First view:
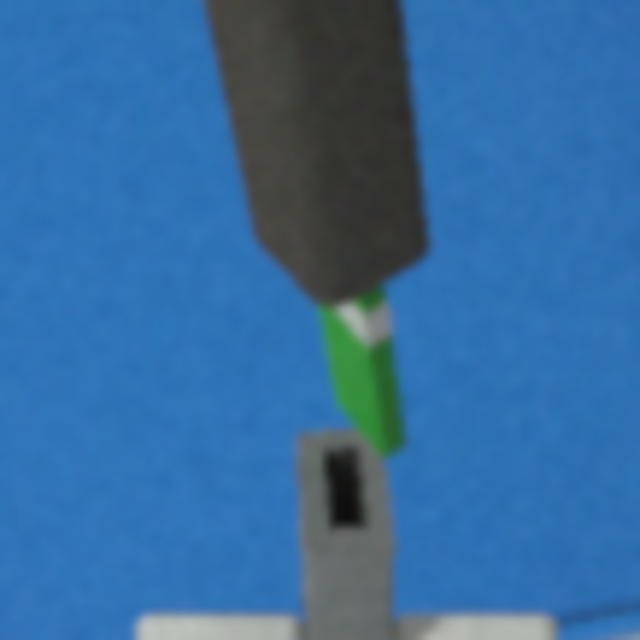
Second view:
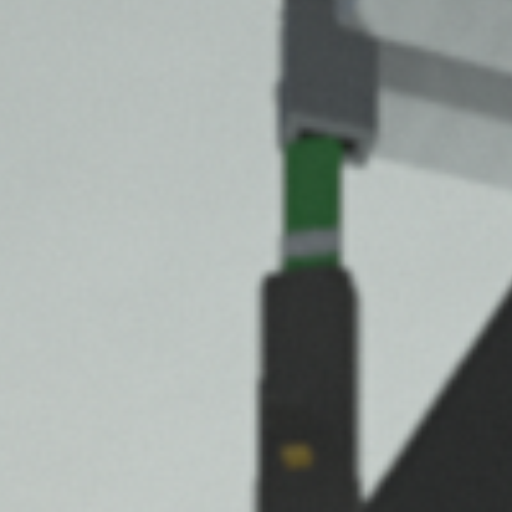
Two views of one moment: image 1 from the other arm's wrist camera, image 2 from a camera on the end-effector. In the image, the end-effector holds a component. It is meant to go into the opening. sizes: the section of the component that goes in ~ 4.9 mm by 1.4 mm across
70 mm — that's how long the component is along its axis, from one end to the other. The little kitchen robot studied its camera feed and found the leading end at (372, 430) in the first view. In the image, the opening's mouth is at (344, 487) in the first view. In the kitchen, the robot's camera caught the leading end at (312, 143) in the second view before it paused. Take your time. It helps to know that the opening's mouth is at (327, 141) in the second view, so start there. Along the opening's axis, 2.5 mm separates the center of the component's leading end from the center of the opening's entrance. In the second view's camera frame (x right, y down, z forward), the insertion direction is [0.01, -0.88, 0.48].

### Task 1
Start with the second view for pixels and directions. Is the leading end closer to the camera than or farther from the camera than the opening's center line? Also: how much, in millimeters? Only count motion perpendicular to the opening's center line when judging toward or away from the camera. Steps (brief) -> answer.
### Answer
The second view: leading end at (312, 143), opening at (327, 141)
The first view: leading end at (372, 430), opening at (344, 487)
Let g be the gap along the axis, d the offset away from the second view's camera, and s the offset to the right in the second view
s ≈ -1.3 mm
In the second view it looks 0.2 mm out along the axis: 0.69 g + 0.73 d = 0.2
In the first view it looks 1.5 mm across the axis (right is positive): -0.93 d + 0.36 s = 1.5
Solving: g = 2.5 mm, d = -2.1 mm
So: 2.1 mm closer
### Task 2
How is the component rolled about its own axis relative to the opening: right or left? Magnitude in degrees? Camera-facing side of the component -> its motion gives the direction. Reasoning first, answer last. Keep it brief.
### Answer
Across its leading end, its midline runs from (288, 146) to (336, 140)
Matched to the opening, that would run from (289, 138) to (335, 147)
So it's rolled about 29° left
So: 29 degrees left
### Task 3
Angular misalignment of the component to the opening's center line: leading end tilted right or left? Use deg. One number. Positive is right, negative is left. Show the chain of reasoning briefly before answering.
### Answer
Leading end at (312, 143)
30 mm back along its center line: (309, 440)
If it were straight, that would be at (307, 417)
The difference has a component of 1.7 px right
At about 13.13 px/mm, that's 1.7 / 13.13 = 0.1 mm
Its back end leans asin(0.1 / 30) = 0° that way
So: 0
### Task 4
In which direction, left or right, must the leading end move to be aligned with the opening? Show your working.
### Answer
Leading end at (312, 143), opening at (327, 141)
Gap along the axis ≈ 2.5 mm
Pushed straight in, it lands at (312, 123)
Its miss has a component of 15.0 px left
Scale that way ≈ 11.51 px/mm
Offset = 15.0 / 11.51 = 1.3 mm
So: Right
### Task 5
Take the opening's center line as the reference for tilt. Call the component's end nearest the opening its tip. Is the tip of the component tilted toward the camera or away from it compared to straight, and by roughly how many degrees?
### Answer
Toward the camera, 6°
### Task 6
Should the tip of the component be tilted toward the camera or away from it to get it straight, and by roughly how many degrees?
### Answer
Away from the camera, 6°
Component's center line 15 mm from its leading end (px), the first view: (342, 247)
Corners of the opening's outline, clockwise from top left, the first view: (321, 449), (358, 446), (368, 527), (329, 530)
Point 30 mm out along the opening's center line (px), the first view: (338, 71)
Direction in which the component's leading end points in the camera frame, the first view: [0.10, 0.48, 0.87]
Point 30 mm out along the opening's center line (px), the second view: (325, 408)
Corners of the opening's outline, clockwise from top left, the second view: (300, 126), (361, 140), (354, 156), (293, 142)
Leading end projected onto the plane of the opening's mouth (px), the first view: (372, 458)
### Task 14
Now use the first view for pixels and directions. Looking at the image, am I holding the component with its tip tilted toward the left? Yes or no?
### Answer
No
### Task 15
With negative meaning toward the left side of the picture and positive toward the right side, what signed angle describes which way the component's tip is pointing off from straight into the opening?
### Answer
+6°
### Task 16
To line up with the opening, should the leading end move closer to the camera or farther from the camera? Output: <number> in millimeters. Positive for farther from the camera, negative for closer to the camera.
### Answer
-2.0
